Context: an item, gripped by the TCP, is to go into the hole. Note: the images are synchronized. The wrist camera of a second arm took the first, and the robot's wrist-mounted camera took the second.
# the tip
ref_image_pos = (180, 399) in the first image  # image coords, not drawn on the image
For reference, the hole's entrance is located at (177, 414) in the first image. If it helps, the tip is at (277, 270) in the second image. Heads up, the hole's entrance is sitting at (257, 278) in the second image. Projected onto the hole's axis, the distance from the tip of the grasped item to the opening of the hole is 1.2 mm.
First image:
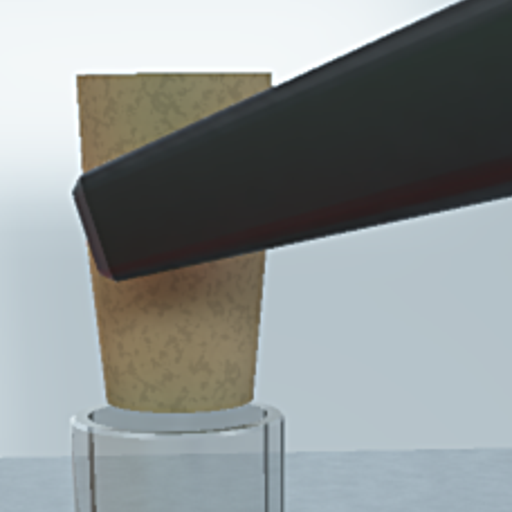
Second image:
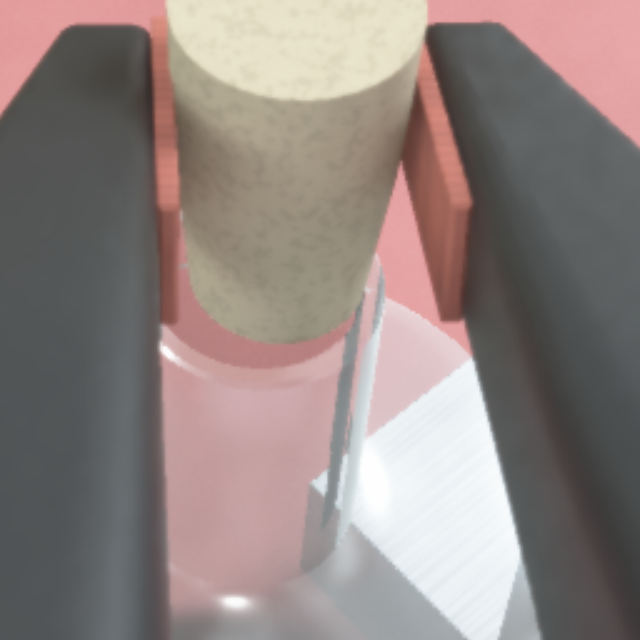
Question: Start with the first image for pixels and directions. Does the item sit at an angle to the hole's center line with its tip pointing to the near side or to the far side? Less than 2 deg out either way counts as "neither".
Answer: neither
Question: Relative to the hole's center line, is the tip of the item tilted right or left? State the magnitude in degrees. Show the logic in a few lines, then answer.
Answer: Tip at (180, 399)
30 mm back along its center line: (174, 82)
If it were straight, that would be at (173, 82)
The difference has a component of 0.4 px right
At about 10.6 px/mm, that's 0.4 / 10.6 = 0.0 mm
Its top leans asin(0.0 / 30) = 0° that way
Answer: 0 deg
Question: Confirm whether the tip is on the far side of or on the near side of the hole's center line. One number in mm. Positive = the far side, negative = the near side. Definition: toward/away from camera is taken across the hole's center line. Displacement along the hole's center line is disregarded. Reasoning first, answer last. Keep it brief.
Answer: The first image: tip at (180, 399), hole at (177, 414)
The second image: tip at (277, 270), hole at (257, 278)
Let g be the gap along the axis, d the offset away from the first image's camera, and s the offset to the right in the first image
s ≈ 0.2 mm
In the first image it looks 1.5 mm out along the axis: 0.98 g + 0.18 d = 1.5
In the second image it looks 1.6 mm across the axis (right is positive): 0.98 d + 0.22 s = 1.6
Solving: g = 1.2 mm, d = 1.6 mm
Answer: 1.6
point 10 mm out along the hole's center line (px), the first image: (175, 312)
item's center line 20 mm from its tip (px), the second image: (289, 106)
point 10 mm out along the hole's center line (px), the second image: (262, 201)
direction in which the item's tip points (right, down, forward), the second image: [0.00, 0.71, 0.71]
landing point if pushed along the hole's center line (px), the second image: (276, 279)
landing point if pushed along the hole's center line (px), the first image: (180, 411)
